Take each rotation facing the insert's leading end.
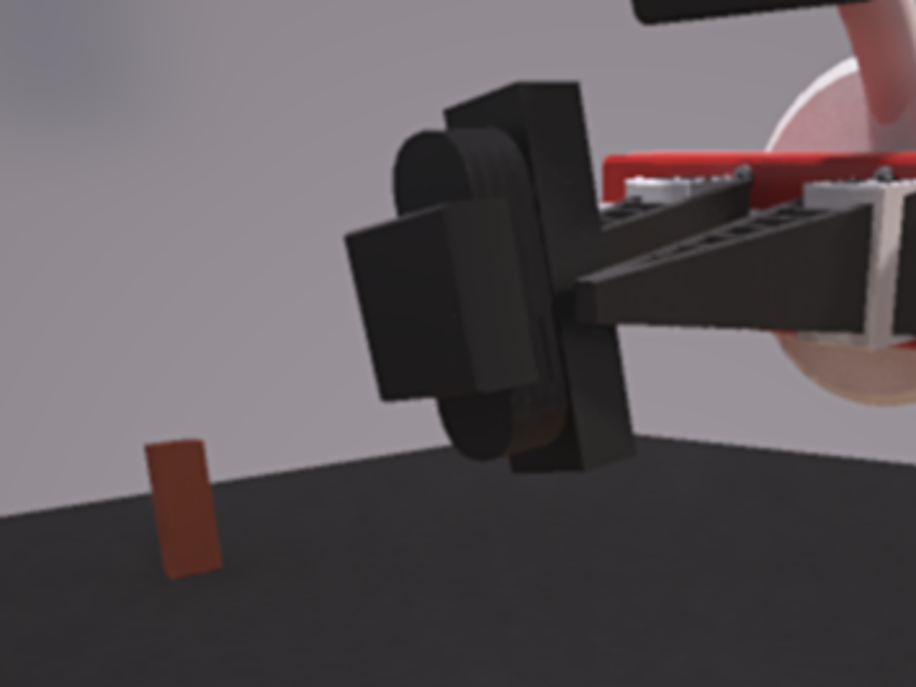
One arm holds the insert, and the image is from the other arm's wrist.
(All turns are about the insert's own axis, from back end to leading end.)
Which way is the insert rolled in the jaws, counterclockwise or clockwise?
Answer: counterclockwise
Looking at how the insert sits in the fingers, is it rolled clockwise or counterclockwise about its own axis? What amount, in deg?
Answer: counterclockwise, 10.9°
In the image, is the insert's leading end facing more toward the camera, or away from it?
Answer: toward
